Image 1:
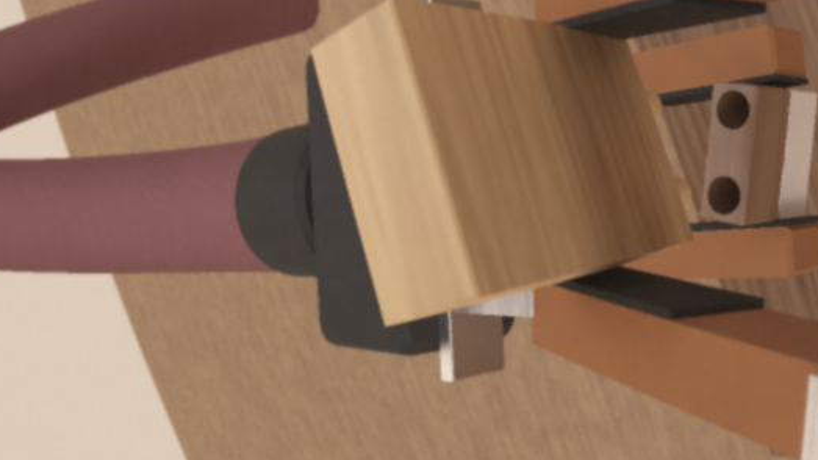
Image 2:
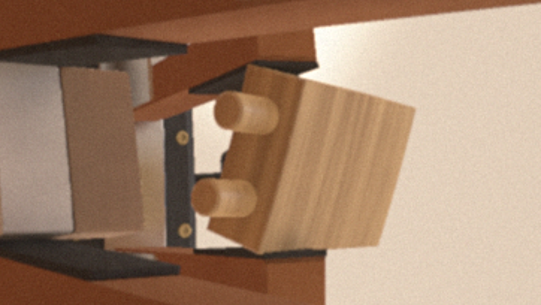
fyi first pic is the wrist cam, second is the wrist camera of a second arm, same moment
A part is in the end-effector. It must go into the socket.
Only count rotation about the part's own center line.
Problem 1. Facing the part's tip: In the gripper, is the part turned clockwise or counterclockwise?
Clockwise
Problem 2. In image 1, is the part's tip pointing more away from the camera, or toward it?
Away
